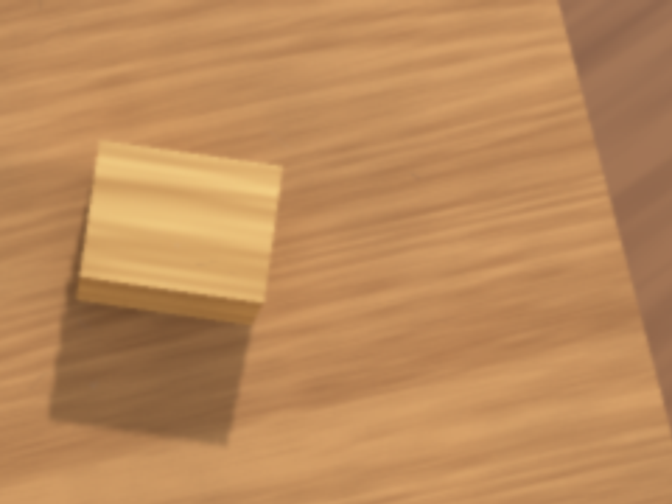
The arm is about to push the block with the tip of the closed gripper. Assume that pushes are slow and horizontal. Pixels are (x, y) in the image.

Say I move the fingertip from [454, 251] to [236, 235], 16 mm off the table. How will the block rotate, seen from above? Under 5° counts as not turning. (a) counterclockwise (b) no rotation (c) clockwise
b

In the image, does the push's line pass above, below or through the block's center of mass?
Through it

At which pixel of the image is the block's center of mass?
[177, 234]

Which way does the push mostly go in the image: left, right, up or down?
left
